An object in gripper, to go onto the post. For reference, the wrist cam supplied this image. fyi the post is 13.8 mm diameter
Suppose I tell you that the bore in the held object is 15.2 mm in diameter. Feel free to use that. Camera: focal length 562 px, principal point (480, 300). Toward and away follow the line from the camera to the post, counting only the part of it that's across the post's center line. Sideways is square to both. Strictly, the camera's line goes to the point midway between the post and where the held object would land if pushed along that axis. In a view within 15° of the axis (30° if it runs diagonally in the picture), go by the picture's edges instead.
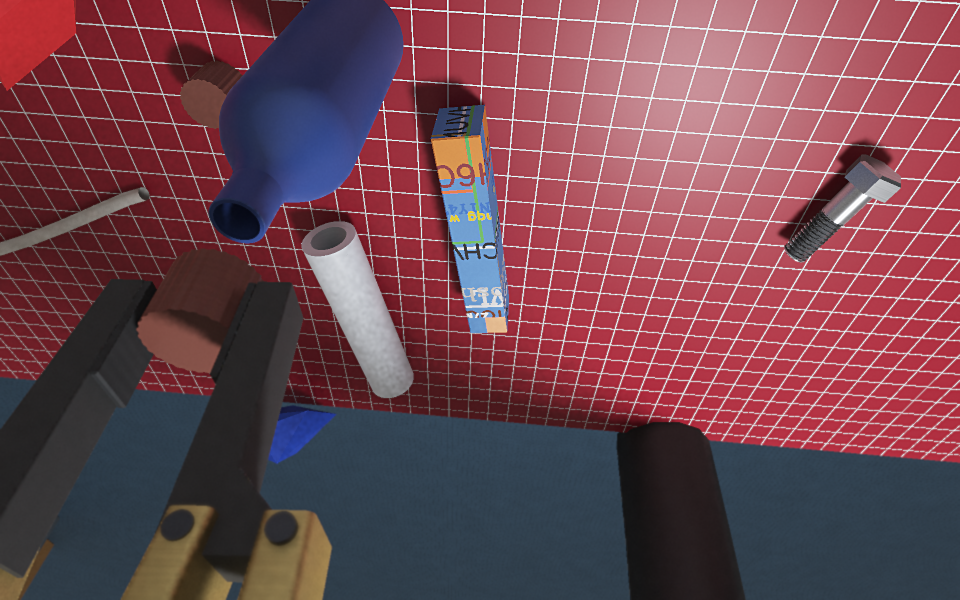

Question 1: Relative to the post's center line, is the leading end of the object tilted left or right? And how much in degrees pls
4 degrees left

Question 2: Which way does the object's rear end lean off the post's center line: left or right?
Right

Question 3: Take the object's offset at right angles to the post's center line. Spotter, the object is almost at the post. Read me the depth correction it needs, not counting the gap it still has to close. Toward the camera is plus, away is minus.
+4.2 mm

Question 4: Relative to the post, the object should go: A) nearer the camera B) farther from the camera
A

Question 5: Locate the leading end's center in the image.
(220, 282)

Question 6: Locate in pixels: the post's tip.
(236, 222)

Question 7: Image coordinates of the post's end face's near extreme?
(247, 204)

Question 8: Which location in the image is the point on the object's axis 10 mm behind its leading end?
(204, 314)

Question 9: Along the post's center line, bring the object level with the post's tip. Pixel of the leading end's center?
(245, 240)
